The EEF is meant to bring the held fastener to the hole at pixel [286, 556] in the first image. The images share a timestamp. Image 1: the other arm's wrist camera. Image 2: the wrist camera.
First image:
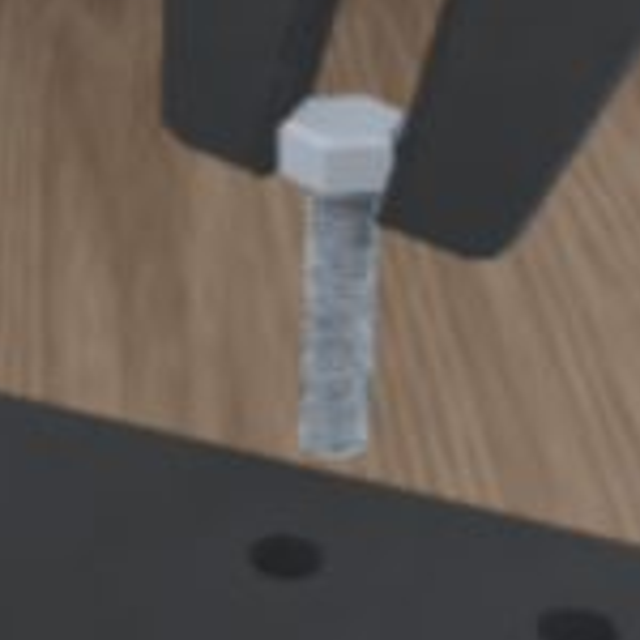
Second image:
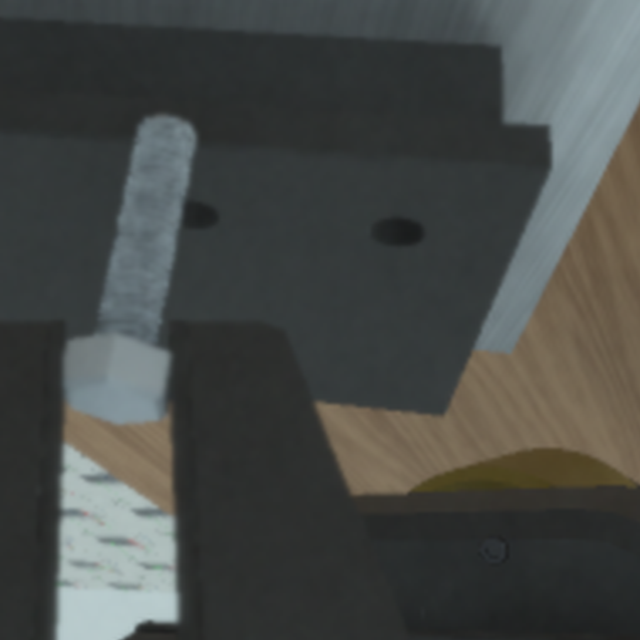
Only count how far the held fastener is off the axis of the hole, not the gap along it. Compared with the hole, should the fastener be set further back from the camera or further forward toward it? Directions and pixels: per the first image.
Further forward
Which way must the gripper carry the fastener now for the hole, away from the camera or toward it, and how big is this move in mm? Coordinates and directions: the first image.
Toward the camera, 14.2 mm.
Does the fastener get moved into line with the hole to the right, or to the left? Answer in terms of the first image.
left
